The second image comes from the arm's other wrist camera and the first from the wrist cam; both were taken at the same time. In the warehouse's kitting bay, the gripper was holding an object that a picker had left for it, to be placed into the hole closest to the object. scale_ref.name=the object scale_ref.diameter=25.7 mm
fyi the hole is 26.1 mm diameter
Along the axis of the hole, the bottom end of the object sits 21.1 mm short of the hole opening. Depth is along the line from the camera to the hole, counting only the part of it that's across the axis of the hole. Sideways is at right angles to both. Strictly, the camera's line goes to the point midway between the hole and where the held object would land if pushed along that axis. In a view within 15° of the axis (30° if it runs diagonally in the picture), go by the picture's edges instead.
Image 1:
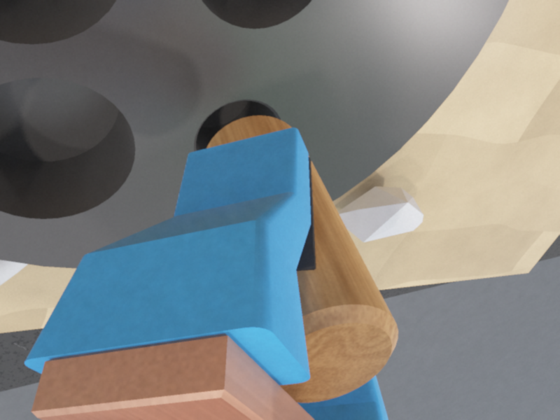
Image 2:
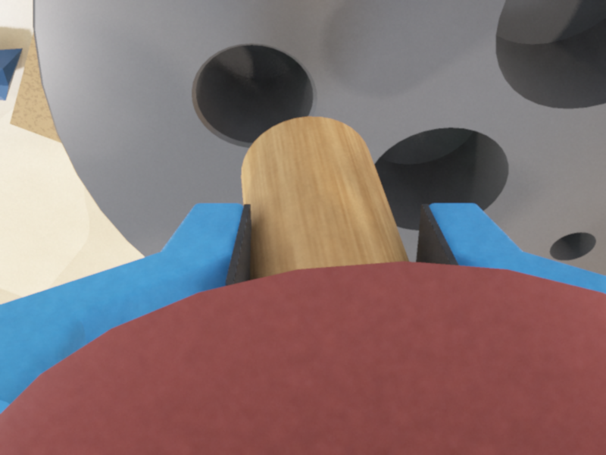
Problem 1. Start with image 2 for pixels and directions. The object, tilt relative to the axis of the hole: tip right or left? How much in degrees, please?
6° left
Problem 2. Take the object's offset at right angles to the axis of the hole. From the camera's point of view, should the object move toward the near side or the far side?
Toward the near side.
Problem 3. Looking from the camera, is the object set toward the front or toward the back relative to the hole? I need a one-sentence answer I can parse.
It is set toward the back.
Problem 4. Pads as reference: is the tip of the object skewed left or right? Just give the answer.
Left
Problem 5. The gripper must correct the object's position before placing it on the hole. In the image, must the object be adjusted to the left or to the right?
To the left
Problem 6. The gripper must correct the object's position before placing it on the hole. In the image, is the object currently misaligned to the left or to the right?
To the right
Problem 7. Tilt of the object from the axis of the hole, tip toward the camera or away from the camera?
Away
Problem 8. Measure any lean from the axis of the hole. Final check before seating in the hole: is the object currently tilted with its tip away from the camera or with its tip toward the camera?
It is tilted with its tip 5° away from the camera.
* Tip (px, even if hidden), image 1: (252,156)
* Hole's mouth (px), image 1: (239,140)
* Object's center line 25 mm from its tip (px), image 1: (275,218)
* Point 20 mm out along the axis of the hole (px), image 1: (261,181)
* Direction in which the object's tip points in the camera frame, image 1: [-0.25, -0.62, 0.74]
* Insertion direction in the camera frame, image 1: [-0.36, -0.65, 0.67]
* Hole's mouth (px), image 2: (254,100)
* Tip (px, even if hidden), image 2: (305,166)
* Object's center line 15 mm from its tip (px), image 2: (316,216)
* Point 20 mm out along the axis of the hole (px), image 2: (251,160)
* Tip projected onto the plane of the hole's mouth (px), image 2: (302,103)
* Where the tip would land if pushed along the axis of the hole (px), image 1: (228,113)
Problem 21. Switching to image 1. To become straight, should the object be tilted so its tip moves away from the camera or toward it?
It should be tilted so its tip moves toward the camera.
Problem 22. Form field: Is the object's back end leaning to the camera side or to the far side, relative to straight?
The back end leans 6° to the camera side.
